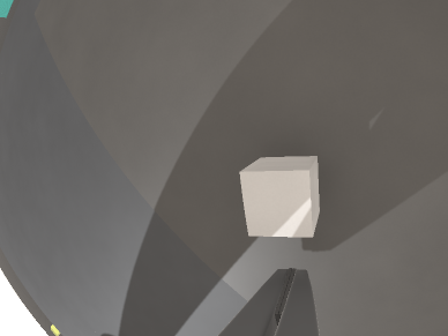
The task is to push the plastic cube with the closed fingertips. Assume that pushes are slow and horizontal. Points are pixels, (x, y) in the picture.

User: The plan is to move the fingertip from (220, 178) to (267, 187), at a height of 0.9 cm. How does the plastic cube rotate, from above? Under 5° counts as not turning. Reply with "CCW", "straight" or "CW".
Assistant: straight

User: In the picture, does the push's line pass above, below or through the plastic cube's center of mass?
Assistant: Through it

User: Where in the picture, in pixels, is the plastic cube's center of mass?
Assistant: (284, 193)

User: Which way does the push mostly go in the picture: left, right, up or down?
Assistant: right
